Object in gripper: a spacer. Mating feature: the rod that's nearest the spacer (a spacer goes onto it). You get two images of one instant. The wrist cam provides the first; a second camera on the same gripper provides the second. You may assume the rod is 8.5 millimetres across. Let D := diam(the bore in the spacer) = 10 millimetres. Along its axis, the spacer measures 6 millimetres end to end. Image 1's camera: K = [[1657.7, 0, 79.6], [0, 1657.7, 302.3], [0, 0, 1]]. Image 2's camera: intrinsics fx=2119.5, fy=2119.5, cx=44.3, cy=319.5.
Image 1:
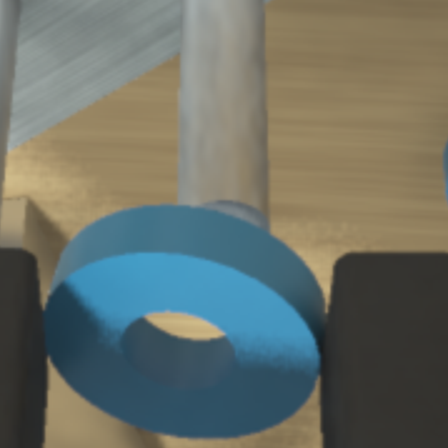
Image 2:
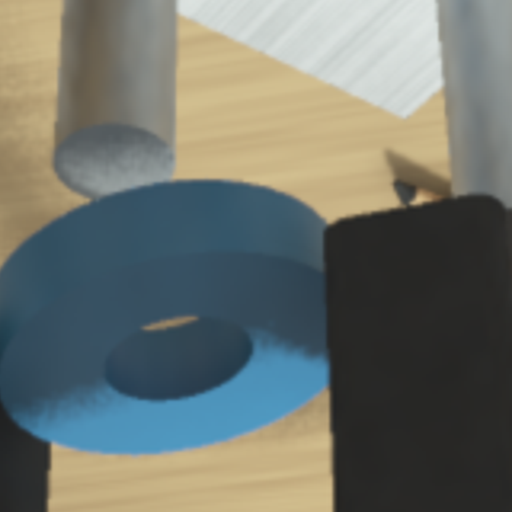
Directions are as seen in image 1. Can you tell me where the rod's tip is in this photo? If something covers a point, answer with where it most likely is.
(223, 229)
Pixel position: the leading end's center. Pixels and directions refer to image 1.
(190, 301)
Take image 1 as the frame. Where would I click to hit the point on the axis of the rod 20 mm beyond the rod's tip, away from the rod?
(224, 414)
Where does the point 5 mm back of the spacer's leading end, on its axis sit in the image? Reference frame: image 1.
(179, 343)
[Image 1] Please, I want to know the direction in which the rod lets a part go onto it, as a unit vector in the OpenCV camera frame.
[0.05, -0.81, 0.59]
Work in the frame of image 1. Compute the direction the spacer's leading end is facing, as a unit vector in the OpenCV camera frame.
[0.22, -0.73, 0.65]
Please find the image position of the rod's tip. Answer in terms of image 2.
(114, 164)
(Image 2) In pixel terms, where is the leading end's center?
(162, 287)
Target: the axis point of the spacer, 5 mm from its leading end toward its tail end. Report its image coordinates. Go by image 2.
(175, 348)
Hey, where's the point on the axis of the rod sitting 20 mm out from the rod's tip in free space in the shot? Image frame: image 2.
(105, 403)
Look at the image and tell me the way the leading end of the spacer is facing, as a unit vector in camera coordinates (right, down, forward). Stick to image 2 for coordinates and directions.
[-0.14, -0.82, 0.55]
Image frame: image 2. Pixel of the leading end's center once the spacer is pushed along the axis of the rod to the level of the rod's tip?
(164, 175)
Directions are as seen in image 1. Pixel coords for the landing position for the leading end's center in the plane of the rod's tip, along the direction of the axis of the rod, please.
(190, 214)
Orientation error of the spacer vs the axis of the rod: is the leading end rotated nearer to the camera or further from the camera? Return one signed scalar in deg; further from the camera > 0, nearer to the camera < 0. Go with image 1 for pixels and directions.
6
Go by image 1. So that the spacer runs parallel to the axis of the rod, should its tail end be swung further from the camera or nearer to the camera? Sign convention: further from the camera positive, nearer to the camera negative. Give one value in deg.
6
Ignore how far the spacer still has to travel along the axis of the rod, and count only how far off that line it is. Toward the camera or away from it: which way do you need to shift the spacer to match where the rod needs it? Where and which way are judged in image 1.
Away
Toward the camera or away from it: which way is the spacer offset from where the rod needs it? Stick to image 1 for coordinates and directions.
Toward
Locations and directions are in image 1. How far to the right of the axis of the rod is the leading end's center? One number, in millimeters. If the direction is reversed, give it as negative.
-3
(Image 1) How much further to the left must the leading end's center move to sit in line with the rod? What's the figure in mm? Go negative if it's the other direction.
-3
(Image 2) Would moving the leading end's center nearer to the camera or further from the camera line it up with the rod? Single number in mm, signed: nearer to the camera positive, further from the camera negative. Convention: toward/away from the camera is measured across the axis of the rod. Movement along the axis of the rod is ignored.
1
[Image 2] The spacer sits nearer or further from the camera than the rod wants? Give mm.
Further, 1 mm.
